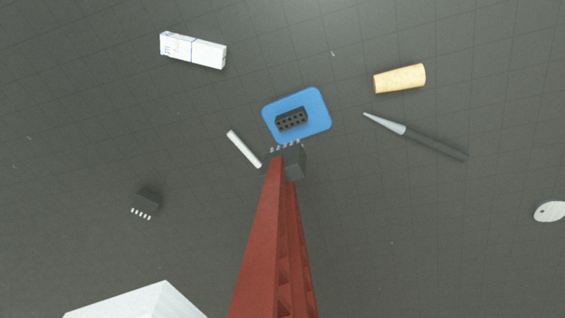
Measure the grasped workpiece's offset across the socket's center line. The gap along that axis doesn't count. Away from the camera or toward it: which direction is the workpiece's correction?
Away from the camera.
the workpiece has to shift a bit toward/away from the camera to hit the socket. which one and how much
away, 1.5 mm
